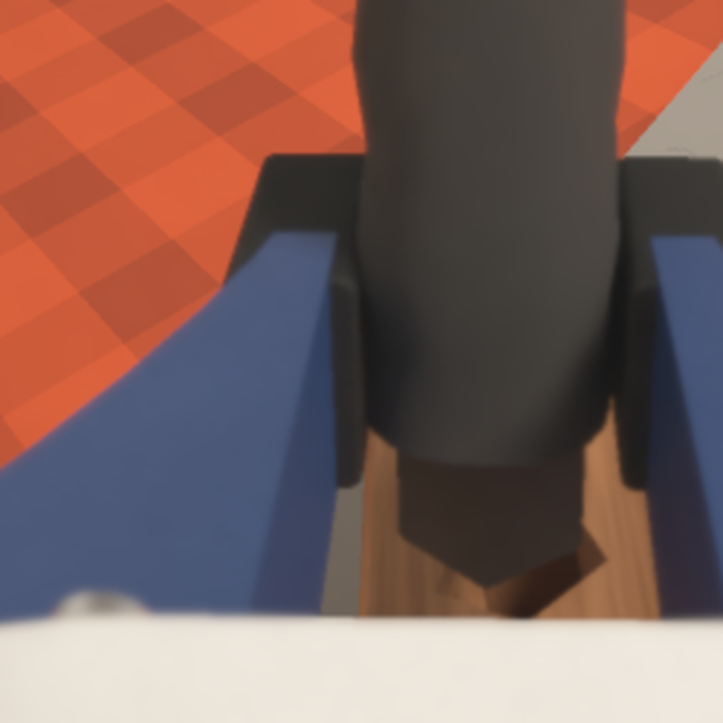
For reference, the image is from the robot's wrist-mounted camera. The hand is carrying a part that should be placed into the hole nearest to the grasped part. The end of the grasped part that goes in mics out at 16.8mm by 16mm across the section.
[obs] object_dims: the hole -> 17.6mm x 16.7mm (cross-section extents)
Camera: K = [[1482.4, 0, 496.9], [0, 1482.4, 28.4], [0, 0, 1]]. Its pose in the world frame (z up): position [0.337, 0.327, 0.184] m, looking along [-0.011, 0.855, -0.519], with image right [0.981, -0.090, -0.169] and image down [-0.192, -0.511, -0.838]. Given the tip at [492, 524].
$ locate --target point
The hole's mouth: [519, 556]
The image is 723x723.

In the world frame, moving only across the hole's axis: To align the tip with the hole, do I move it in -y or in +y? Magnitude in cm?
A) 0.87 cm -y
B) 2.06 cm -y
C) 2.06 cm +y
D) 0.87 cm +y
D

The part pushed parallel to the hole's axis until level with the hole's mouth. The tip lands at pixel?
[514, 622]

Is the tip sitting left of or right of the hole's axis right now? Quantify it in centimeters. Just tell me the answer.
left, 0.19 cm

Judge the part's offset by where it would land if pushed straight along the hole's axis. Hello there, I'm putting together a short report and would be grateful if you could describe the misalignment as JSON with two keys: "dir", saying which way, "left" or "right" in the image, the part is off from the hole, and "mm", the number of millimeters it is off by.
{"dir": "left", "mm": 1.9}

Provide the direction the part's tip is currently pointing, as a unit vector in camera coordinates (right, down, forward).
[-0.01, 0.93, 0.37]

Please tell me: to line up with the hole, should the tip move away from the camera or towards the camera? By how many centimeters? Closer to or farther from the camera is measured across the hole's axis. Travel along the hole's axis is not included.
away, 0.87 cm

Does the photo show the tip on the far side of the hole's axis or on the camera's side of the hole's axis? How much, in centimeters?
camera's side, 0.87 cm

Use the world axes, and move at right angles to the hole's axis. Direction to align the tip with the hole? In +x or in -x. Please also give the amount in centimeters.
+x, 0.12 cm

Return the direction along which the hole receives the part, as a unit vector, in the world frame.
[0.00, -0.16, -0.99]

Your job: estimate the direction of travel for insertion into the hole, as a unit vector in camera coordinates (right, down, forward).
[0.18, 0.91, 0.38]

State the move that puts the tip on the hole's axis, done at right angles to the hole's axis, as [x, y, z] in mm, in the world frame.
[1.2, 8.7, -1.4]

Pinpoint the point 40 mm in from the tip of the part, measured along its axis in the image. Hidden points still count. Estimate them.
[496, 136]

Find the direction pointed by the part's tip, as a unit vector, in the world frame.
[-0.19, -0.16, -0.97]

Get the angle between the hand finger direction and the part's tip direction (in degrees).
90°

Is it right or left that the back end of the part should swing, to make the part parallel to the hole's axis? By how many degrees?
left, 11°

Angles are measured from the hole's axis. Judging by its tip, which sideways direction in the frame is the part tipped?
Left

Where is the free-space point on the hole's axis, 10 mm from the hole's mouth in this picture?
[501, 477]

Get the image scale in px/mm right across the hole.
9.9

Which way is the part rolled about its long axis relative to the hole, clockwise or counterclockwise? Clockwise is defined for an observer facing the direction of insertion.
clockwise

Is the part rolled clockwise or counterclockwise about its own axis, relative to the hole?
clockwise

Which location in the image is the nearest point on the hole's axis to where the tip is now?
[498, 461]
